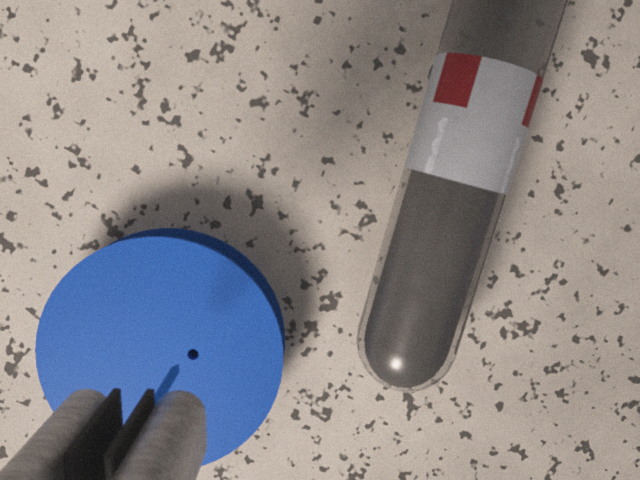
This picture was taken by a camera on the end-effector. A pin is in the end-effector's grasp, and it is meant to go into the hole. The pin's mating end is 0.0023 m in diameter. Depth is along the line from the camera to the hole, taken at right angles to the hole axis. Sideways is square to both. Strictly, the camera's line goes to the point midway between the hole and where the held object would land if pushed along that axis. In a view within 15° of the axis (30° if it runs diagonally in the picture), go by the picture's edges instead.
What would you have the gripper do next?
Swing the pin's rear end 4° towards the camera, pivoting on its tip. Shift the pin 2.1 mm right and 1.0 mm away from the camera. Then push it straight in.
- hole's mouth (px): (193, 354)
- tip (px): (178, 364)
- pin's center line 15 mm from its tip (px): (161, 392)
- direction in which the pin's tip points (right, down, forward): [0.02, -0.21, 0.98]
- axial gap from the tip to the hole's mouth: 12.3 mm
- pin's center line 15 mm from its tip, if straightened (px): (164, 389)
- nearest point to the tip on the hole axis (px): (184, 372)
